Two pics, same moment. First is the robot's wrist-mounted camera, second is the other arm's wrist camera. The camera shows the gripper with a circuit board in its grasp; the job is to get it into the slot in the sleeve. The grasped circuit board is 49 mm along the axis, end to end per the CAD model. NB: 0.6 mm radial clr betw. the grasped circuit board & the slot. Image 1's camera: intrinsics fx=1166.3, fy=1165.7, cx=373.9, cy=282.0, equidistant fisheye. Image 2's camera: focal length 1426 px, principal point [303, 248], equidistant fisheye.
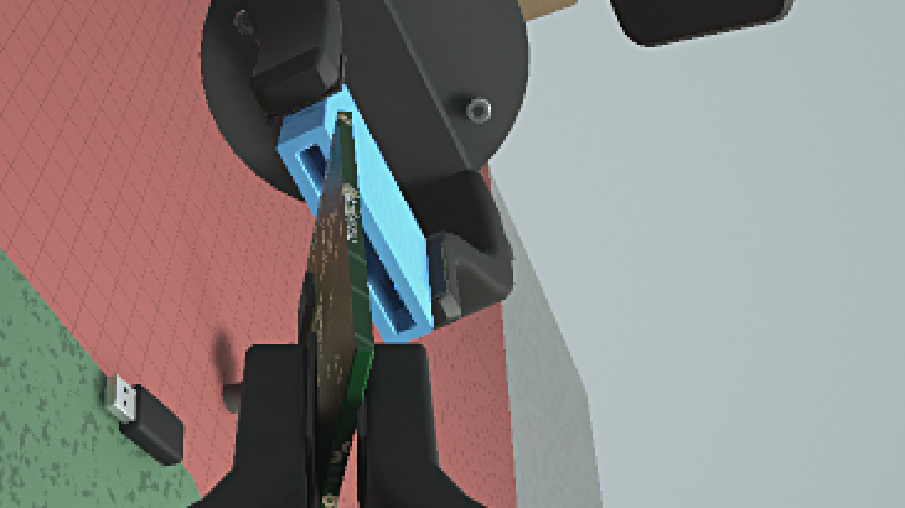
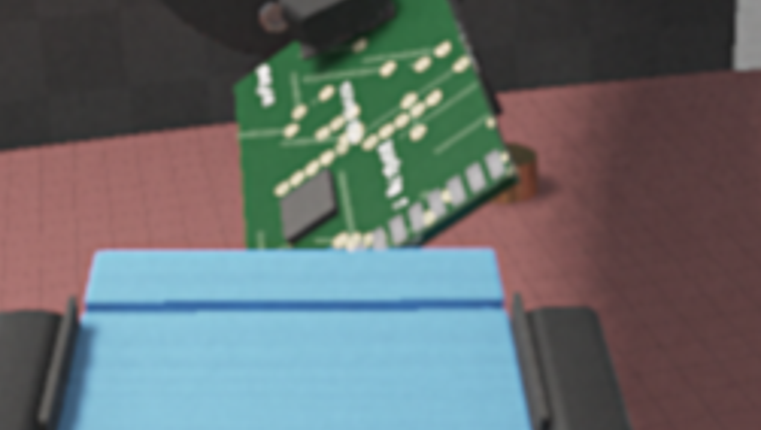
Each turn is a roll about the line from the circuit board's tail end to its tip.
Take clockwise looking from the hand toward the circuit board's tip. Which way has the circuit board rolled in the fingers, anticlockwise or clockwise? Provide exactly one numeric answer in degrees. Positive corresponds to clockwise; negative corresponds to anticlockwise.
11
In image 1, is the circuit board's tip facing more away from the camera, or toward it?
away
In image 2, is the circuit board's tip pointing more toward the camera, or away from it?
toward
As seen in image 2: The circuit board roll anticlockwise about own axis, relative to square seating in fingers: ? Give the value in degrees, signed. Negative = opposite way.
11
